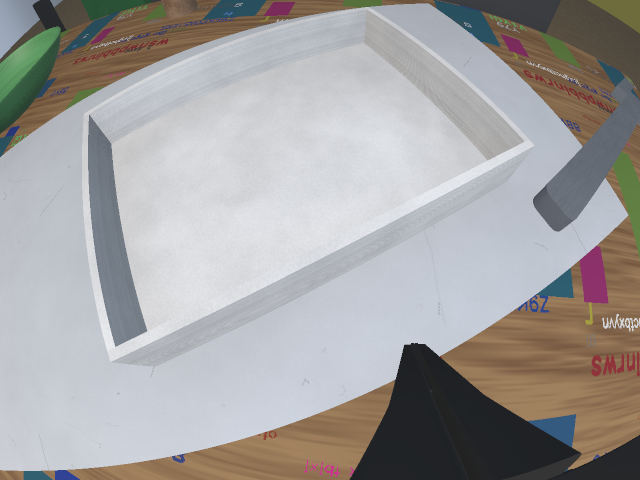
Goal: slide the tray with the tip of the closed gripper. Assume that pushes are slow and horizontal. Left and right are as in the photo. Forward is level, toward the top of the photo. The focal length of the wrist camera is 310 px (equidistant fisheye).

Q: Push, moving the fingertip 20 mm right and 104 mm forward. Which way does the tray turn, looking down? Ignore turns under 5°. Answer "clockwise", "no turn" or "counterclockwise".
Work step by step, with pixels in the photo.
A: The push goes from (412, 350) to (425, 132).
In the photo, it goes mostly up.
The center of mass is at (282, 138).
The push's line passes right of the center of mass.
Pushing up, right of the center of mass, turns it counterclockwise.
Answer: counterclockwise

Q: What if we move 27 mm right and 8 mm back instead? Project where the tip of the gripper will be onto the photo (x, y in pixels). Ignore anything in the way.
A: (479, 364)

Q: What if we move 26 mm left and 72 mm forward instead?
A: (338, 181)

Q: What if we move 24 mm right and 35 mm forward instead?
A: (461, 259)

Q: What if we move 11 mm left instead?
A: (382, 352)

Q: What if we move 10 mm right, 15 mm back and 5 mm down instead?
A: (435, 385)
